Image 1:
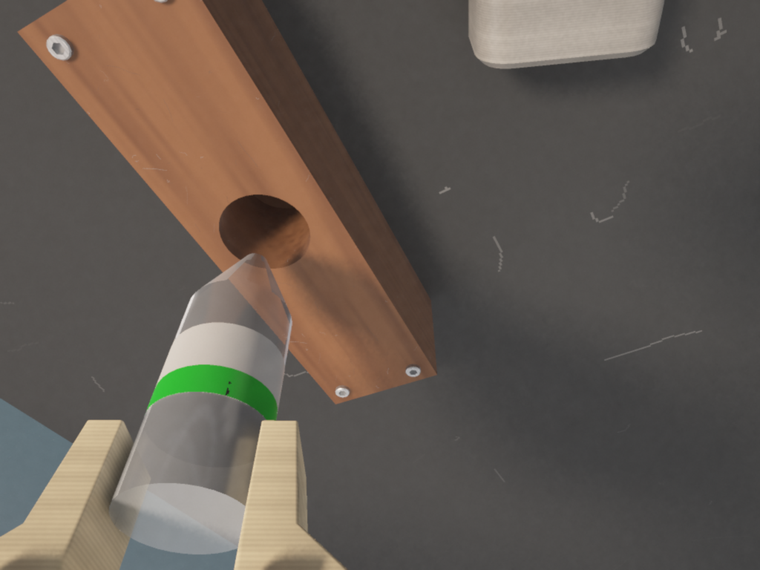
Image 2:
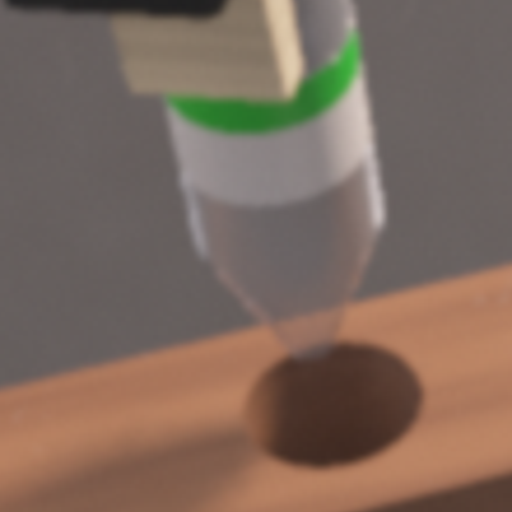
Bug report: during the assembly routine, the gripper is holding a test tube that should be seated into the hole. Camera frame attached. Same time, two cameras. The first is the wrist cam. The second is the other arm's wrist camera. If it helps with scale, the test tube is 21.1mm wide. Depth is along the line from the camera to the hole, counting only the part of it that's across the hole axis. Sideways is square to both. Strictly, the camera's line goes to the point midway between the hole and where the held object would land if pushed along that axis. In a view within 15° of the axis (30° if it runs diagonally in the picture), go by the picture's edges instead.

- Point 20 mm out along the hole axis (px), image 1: x=249, y=288
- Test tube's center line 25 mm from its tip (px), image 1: x=234, y=340
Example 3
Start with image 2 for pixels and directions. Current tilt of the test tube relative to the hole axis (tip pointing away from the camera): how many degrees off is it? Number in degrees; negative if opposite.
+1
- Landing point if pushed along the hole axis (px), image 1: x=262, y=239
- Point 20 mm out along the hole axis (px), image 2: x=309, y=279
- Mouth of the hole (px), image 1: x=264, y=233
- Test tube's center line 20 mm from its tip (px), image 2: x=287, y=216
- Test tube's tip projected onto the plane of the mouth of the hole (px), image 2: x=321, y=398
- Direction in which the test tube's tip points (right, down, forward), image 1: [0.00, -0.64, 0.76]
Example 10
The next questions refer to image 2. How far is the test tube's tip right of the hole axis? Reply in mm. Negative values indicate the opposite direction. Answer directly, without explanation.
-1
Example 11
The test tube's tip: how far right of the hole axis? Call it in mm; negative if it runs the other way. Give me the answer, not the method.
-1
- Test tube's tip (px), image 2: x=310, y=343
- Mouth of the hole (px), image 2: x=333, y=403
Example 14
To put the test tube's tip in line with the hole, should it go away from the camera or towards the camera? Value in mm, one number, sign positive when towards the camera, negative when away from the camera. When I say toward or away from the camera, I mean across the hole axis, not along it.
+1
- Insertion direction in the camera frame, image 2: [0.09, 0.77, 0.63]
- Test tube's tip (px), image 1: x=255, y=262
